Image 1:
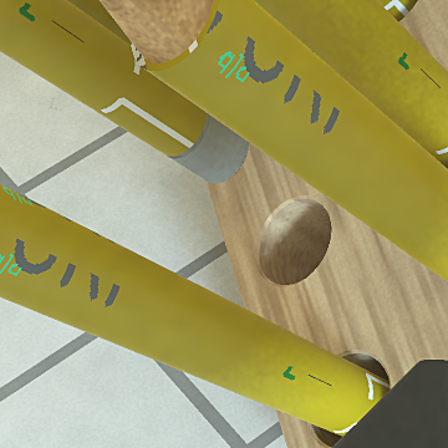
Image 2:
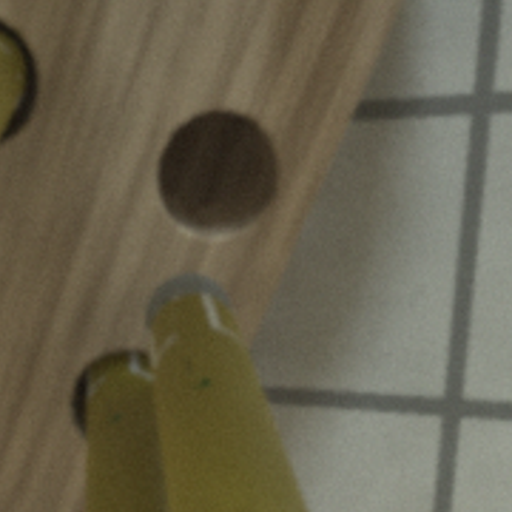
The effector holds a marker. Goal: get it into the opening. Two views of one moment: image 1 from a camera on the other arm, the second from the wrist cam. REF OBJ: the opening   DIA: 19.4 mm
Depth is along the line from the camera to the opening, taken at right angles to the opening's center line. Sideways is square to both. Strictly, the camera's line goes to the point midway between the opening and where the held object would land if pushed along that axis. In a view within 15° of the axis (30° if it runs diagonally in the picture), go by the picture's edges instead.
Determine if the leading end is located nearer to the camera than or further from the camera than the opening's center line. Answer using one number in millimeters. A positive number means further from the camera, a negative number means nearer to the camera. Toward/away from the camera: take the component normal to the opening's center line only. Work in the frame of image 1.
18.5

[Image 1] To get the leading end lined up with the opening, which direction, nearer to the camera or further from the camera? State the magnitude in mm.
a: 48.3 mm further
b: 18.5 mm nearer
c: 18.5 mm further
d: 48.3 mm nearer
b

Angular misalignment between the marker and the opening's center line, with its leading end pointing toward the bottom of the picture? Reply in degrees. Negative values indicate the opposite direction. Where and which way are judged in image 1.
0.0

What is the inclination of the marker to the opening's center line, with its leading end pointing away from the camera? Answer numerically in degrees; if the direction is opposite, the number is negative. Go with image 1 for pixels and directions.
0.0
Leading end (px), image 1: [226, 154]
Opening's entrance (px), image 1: [292, 240]
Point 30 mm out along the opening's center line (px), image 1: [194, 180]
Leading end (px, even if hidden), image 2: [187, 315]
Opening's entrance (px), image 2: [217, 175]
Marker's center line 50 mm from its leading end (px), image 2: [213, 419]
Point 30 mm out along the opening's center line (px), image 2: [235, 210]
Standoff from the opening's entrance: 11.5 mm
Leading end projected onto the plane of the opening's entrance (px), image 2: [183, 297]
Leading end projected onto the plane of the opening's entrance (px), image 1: [261, 178]

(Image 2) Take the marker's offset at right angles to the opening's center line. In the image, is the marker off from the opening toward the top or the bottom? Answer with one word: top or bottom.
bottom

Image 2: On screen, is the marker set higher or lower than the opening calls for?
lower

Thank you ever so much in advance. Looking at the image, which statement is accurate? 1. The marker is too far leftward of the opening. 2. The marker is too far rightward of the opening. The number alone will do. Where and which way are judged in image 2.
1
